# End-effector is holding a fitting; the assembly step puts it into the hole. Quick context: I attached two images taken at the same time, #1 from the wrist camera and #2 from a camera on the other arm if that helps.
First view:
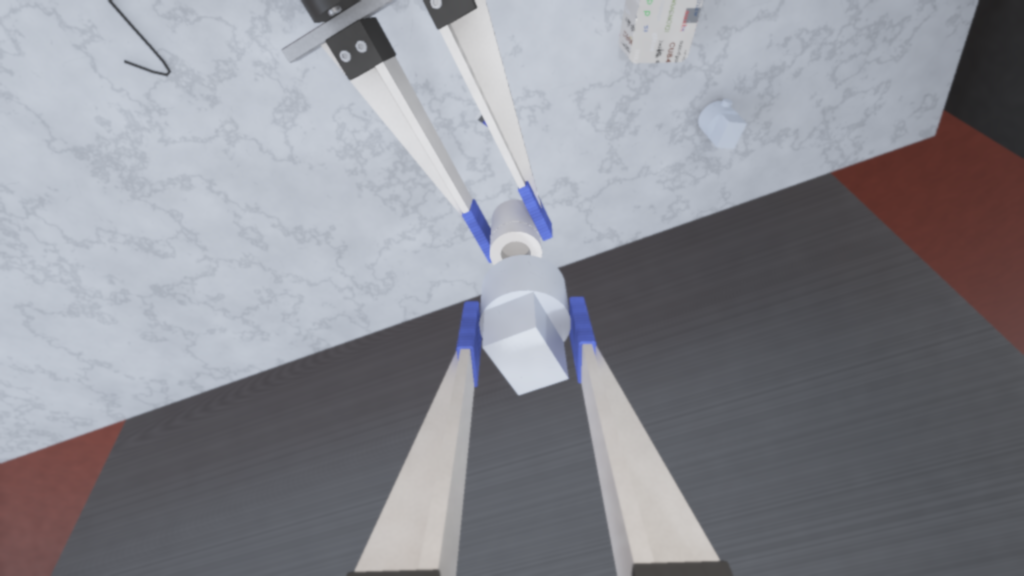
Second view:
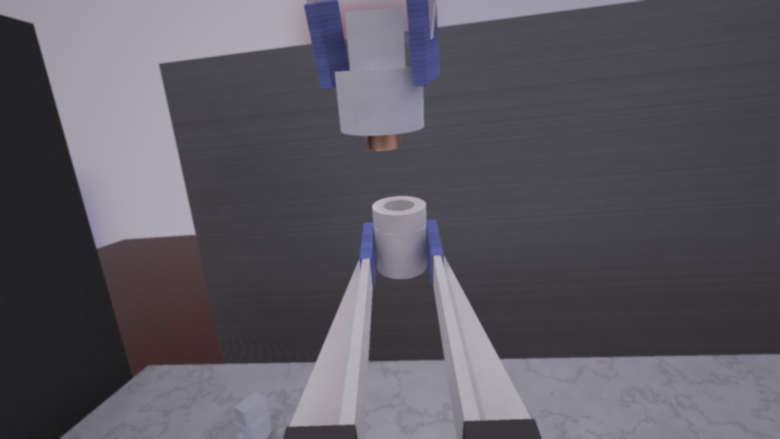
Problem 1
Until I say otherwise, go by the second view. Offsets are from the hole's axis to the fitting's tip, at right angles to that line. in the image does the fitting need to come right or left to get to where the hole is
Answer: right
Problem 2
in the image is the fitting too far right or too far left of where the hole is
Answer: too far left
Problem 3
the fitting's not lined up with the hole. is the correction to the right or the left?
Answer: to the right
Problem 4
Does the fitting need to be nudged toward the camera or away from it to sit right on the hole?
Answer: Away from it
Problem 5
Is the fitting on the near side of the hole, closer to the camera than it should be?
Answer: Yes
